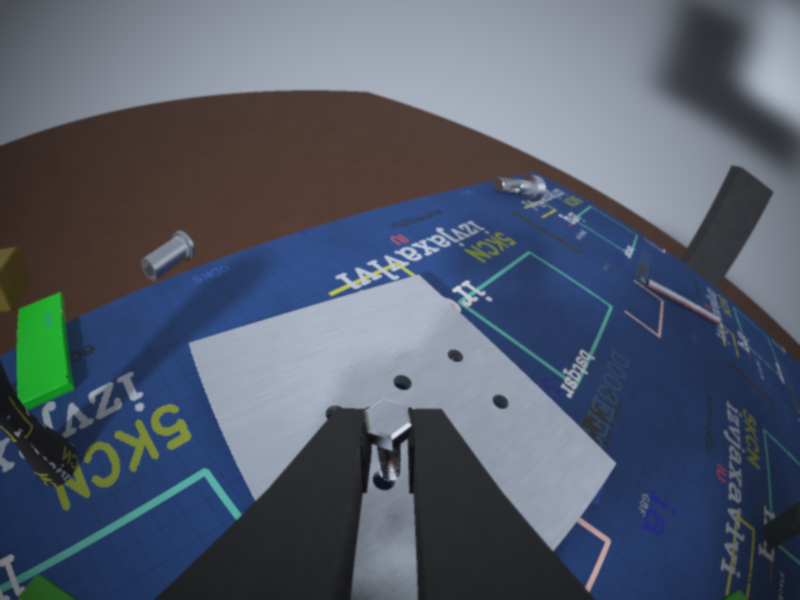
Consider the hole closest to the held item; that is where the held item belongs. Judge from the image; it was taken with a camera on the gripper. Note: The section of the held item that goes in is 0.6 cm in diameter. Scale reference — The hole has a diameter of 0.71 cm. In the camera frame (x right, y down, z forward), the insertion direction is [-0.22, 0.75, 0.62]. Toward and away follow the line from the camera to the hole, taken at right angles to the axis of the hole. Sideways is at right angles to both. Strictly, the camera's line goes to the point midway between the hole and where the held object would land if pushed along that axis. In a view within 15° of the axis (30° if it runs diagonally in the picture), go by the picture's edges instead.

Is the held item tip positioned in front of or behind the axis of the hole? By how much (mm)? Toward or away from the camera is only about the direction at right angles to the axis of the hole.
in front, 0.5 mm
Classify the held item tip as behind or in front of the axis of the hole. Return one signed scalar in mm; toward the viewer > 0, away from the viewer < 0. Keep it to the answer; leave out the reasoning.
0.5
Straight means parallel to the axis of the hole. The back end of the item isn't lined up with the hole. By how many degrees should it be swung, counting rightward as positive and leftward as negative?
+11.9°
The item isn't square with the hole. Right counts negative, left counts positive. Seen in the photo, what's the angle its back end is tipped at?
11.9°
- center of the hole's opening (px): (383, 479)
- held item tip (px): (390, 472)
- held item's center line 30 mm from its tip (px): (387, 418)
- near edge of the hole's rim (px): (378, 489)
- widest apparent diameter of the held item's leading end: 20 px
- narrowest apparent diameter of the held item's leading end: 18 px
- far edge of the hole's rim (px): (388, 471)
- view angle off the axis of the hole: 23.9°
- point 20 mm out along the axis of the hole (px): (398, 452)
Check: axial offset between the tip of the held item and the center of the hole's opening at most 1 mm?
no
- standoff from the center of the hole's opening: 8.1 mm
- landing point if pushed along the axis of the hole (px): (384, 482)
